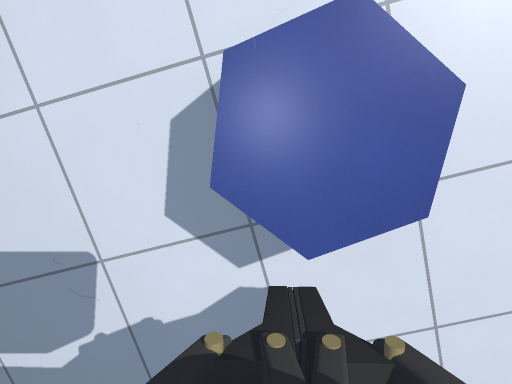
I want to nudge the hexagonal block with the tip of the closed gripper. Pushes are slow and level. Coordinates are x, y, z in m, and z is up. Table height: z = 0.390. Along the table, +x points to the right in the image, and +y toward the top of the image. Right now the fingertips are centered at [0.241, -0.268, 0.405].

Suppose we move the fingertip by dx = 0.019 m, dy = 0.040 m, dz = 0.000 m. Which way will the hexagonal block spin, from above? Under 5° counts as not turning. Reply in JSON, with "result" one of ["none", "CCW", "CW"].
{"result": "CCW"}
